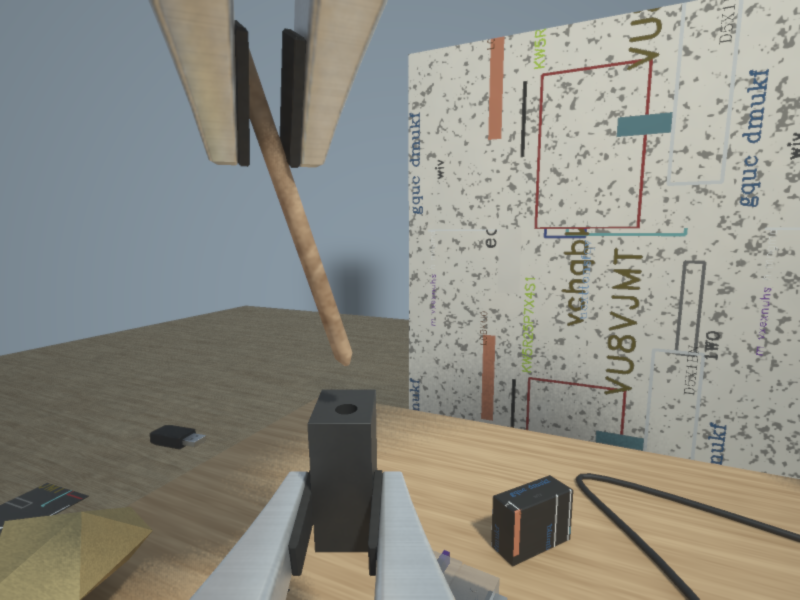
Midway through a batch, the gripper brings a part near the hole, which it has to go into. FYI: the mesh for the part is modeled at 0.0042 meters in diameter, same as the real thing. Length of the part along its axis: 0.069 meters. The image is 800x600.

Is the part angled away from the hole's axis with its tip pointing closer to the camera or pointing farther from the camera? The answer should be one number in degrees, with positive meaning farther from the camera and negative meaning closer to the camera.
3

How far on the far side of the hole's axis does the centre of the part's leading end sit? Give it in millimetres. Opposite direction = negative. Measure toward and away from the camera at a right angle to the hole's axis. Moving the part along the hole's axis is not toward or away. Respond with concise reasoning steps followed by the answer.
Tip at (346, 364), hole at (346, 409)
Gap along the axis ≈ 12.1 mm
Pushed straight in, it lands at (348, 411)
Its miss has a component of 3.1 px closer to the camera
Scale that way ≈ 1.98 px/mm
Offset = 3.1 / 1.98 = 1.6 mm
=> -1.6

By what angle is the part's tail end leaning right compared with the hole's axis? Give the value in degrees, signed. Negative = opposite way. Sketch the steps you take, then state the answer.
Tip at (346, 364)
50 mm back along its center line: (270, 143)
If it were straight, that would be at (339, 136)
The difference has a component of 68.4 px left
At about 5.1 px/mm, that's 68.4 / 5.1 = 13.4 mm
Its tail end leans asin(13.4 / 50) = 16° that way, so its tip points right
=> -16

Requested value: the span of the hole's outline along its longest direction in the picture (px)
23

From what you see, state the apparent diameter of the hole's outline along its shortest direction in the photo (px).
11

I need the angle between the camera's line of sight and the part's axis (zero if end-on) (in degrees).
66

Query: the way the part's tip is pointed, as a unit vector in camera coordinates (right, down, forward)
[0.26, 0.91, 0.33]

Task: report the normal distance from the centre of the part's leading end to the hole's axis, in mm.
1.6
